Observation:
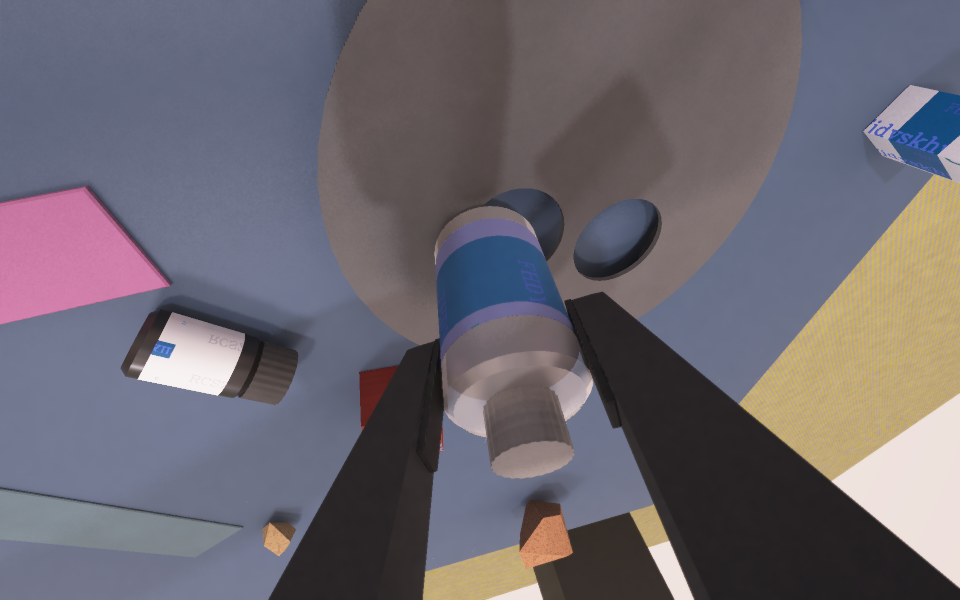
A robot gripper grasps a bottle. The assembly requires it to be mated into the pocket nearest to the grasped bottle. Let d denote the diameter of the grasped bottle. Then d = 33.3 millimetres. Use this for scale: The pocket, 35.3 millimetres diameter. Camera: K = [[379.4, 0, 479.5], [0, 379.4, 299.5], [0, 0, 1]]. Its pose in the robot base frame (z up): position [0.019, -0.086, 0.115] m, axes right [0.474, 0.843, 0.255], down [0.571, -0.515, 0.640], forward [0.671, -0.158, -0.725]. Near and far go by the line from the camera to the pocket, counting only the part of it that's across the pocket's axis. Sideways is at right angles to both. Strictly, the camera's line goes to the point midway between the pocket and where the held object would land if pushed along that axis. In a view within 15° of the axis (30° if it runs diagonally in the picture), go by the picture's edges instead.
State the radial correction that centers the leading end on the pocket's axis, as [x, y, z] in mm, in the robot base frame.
[4.7, 10.0, 0.0]
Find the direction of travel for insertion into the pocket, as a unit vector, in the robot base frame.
[0.00, 0.00, -1.00]
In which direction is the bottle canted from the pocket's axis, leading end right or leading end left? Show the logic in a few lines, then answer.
Leading end at (485, 248)
50 mm back along its center line: (513, 375)
If it were straight, that would be at (542, 364)
The difference has a component of 30.1 px left
At about 4.28 px/mm, that's 30.1 / 4.28 = 7.0 mm
Its back end leans asin(7.0 / 50) = 8° that way, so its leading end points right
So: right
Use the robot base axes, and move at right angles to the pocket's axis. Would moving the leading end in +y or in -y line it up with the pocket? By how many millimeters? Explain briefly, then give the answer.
Move right ≈ 10.2 mm, along [0.06, 1.00, 0.00]
Move away from the camera ≈ 4.1 mm, along [1.00, -0.06, 0.00]
y: 10.2 × 1.0 + 4.1 × -0.06 = 10.0 mm
So: 10.0 mm +y
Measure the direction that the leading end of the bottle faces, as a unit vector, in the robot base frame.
[0.03, 0.14, -0.99]
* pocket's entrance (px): (515, 238)
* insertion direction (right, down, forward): [-0.26, -0.64, 0.72]
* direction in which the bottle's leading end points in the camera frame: [-0.12, -0.69, 0.71]
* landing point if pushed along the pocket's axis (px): (483, 244)
